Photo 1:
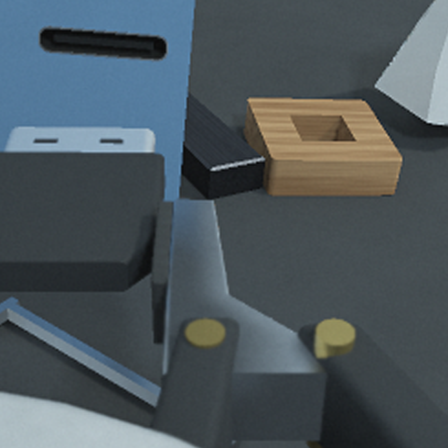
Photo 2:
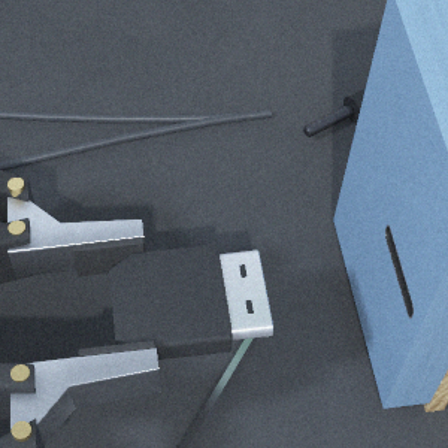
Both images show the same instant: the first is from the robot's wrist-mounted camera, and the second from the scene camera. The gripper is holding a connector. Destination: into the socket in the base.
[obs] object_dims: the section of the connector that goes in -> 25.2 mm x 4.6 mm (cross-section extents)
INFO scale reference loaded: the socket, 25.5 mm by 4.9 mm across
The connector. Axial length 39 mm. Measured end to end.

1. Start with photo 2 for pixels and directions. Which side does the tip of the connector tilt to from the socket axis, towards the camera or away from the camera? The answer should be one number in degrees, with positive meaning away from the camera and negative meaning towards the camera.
-3
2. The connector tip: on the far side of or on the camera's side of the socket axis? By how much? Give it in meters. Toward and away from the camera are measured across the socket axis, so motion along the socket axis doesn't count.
Far side, 0.0043 m
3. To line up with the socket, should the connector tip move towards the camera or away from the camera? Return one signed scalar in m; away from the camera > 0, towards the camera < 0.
-0.0043
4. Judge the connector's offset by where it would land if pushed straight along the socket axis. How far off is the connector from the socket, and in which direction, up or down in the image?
1.1 mm down
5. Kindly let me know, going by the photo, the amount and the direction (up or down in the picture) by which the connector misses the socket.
Down, 1.1 mm
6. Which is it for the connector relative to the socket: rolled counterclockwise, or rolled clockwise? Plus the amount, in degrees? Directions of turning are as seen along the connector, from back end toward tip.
Counterclockwise, 5°
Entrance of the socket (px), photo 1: (103, 43)
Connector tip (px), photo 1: (83, 138)
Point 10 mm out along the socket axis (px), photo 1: (100, 63)
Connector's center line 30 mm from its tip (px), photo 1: (58, 240)
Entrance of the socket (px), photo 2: (399, 270)
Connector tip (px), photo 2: (265, 291)
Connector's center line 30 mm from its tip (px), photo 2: (146, 305)
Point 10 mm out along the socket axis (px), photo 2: (358, 275)
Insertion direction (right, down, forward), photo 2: [0.99, -0.12, 0.00]
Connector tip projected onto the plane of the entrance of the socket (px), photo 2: (394, 275)
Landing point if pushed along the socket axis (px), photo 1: (97, 63)
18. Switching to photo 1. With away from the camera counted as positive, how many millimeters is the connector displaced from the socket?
4.4 mm
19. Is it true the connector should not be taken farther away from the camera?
Yes
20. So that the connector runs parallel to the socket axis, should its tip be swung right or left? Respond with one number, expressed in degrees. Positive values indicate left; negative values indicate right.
1
